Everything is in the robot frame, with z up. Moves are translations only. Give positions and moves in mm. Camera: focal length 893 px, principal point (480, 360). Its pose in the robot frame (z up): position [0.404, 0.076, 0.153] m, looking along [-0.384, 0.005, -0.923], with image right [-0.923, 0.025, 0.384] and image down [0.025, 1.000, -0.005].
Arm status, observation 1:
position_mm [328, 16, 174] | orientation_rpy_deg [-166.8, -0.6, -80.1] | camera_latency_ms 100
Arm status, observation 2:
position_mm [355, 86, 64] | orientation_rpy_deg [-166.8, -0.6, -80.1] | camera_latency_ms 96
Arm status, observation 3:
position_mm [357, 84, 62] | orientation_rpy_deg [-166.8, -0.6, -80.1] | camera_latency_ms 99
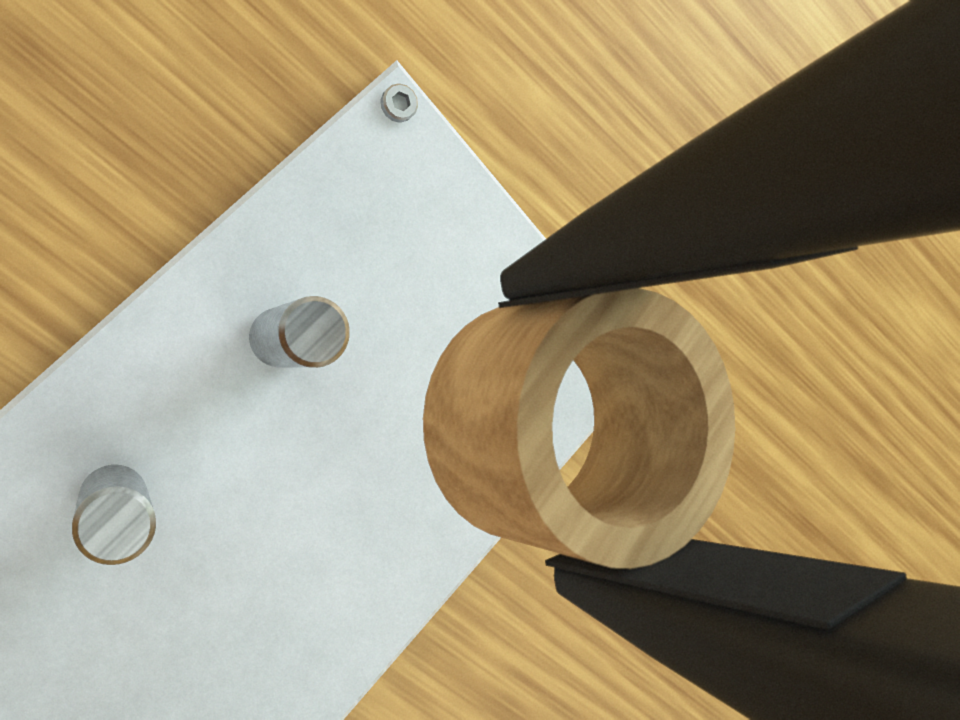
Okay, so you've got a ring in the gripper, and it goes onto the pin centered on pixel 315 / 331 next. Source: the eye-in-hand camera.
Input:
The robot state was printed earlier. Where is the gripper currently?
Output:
[357, 84, 62]

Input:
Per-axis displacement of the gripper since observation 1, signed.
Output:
[29, 68, -112]

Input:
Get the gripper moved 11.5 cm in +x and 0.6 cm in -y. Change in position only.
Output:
[115, -6, 0]
